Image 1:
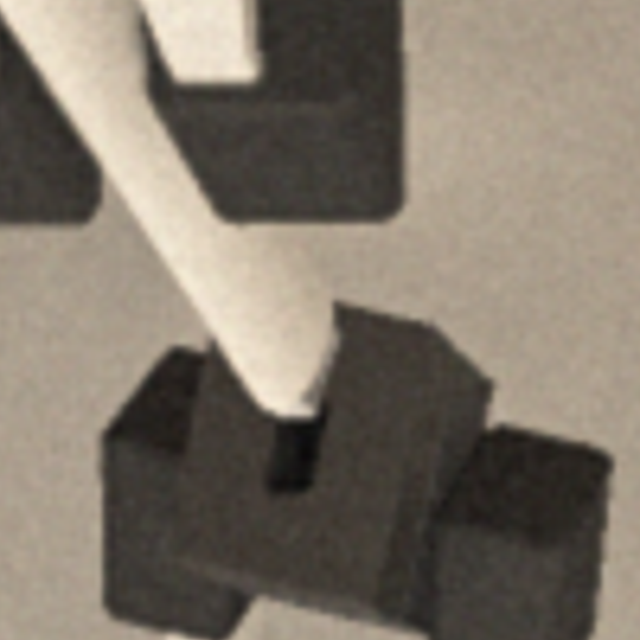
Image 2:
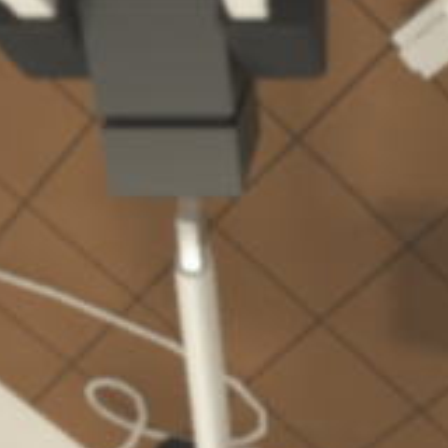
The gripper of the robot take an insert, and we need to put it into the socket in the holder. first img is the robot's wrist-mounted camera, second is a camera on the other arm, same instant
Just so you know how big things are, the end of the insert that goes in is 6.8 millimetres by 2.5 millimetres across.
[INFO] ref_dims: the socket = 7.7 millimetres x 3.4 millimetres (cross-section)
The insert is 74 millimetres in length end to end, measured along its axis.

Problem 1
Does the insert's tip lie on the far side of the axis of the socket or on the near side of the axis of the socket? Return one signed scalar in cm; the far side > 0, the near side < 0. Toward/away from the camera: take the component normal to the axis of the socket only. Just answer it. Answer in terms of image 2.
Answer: 0.41
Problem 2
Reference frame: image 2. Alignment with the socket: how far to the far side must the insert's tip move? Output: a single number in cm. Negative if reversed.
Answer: -0.41
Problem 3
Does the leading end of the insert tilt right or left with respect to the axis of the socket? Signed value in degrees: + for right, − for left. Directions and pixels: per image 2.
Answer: 1
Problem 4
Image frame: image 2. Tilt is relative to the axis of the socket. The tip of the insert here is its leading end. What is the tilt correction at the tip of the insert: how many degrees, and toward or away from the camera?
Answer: 7° away from the camera
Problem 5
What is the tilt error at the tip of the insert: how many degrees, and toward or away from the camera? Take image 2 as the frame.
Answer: 7° toward the camera
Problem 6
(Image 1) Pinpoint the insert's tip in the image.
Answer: (309, 371)
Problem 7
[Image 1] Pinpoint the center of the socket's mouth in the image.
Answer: (296, 442)
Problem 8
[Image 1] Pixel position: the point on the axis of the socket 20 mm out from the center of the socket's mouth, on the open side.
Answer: (217, 389)
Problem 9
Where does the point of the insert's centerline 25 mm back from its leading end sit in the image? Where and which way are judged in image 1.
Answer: (236, 245)
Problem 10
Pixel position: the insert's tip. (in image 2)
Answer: (188, 209)
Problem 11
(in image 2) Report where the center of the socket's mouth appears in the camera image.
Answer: (190, 166)
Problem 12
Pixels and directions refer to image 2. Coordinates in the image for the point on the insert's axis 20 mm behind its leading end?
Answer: (202, 340)
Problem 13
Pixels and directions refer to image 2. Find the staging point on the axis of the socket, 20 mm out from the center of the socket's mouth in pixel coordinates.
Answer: (210, 315)
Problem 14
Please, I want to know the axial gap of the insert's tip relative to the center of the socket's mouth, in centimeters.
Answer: 0.71
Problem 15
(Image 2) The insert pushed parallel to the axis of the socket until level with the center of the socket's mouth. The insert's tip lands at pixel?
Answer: (180, 153)
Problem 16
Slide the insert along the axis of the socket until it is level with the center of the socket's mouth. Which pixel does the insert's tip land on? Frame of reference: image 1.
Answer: (334, 391)
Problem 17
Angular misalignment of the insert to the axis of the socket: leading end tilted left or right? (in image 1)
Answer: left
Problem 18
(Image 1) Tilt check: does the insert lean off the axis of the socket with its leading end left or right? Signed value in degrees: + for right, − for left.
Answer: -4
